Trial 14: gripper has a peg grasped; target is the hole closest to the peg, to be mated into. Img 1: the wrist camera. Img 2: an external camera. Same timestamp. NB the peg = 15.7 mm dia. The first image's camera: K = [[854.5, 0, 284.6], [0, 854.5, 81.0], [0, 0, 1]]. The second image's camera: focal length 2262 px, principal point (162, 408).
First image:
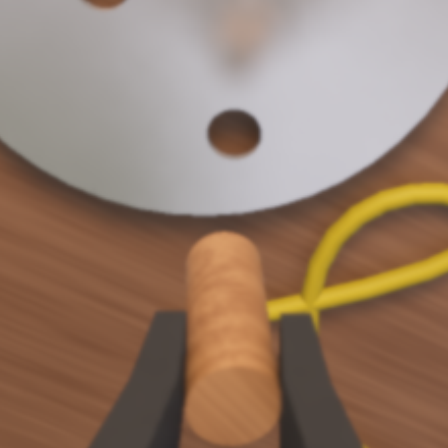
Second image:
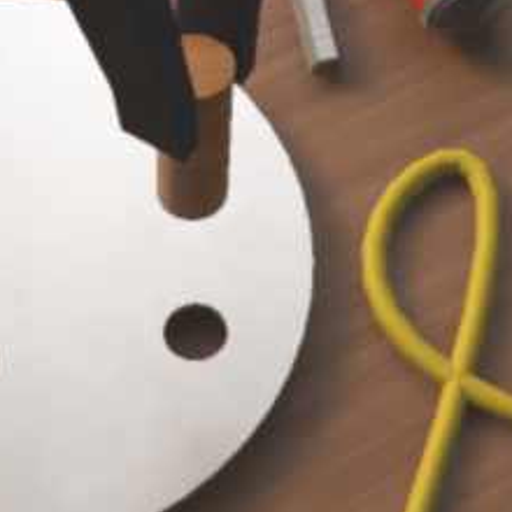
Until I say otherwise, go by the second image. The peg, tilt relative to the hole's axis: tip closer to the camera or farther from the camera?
closer

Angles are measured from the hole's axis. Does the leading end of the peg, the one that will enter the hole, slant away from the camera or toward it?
toward

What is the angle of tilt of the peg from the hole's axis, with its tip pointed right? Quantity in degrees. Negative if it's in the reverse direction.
-2

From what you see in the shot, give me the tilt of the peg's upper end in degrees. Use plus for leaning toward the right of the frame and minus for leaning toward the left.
2°
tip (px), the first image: (223, 265)
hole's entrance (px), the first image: (234, 134)
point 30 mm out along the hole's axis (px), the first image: (230, 181)
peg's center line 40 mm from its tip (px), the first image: (232, 391)
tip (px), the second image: (192, 190)
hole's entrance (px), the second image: (195, 331)
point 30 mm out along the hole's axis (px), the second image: (193, 273)
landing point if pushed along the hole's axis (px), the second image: (197, 334)
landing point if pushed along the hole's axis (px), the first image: (233, 137)

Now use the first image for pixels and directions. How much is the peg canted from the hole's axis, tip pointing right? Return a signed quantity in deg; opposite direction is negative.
-4

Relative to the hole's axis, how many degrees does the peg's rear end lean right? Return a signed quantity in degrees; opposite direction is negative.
4
